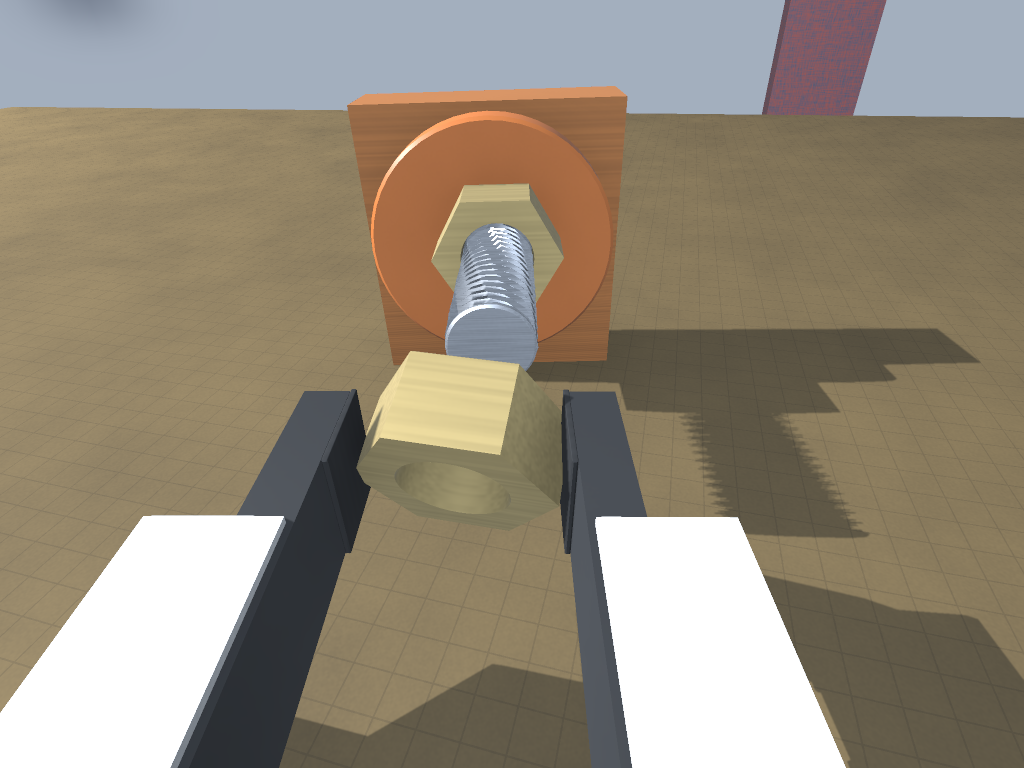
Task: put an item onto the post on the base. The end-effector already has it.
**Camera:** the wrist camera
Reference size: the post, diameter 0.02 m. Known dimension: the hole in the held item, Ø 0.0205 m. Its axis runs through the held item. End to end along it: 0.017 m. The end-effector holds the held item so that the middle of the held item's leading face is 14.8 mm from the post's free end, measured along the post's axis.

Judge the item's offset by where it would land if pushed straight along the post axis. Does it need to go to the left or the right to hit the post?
right

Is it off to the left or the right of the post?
left

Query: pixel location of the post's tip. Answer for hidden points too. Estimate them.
(491, 347)

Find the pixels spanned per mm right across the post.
4.8

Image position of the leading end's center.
(473, 407)

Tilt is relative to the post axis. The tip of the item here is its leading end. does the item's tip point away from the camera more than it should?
no

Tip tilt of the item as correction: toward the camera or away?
As correction, the tip should be tilted 22° away from the camera.

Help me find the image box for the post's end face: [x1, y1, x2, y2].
[447, 308, 534, 383]

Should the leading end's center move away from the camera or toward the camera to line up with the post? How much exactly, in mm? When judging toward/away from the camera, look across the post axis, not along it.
5 mm toward

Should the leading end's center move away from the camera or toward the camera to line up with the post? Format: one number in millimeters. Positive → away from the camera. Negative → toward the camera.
-5

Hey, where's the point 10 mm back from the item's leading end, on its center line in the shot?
(461, 454)

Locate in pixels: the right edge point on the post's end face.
(534, 351)

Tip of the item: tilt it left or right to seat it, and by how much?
Left by 8°

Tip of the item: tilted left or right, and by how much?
Right by 8°

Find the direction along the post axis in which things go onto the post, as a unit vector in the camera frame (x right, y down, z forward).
[0.01, -0.57, 0.82]

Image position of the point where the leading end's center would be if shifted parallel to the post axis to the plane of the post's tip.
(478, 365)

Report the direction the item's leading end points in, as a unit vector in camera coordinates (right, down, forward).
[0.18, -0.81, 0.55]
